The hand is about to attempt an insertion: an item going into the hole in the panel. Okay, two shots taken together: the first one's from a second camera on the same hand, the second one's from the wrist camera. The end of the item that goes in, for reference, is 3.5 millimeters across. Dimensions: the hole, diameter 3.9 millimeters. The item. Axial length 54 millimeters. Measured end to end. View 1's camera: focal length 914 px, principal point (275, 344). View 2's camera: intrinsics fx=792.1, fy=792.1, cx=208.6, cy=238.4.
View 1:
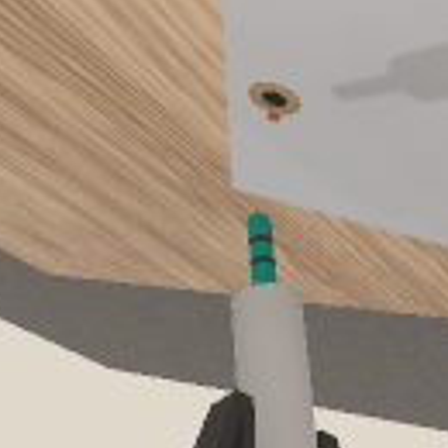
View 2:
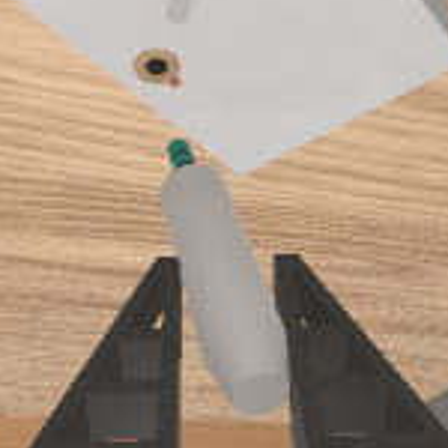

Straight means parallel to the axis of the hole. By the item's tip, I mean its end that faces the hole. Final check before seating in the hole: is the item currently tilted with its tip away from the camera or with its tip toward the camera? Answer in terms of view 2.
It is tilted with its tip 21° away from the camera.

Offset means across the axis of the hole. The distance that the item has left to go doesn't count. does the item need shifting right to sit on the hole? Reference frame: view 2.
no

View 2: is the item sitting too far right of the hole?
yes

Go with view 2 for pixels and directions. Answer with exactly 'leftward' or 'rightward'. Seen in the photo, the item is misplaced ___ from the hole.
rightward

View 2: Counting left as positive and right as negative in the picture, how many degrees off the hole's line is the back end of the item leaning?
-9°

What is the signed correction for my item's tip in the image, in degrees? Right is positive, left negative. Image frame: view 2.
9°
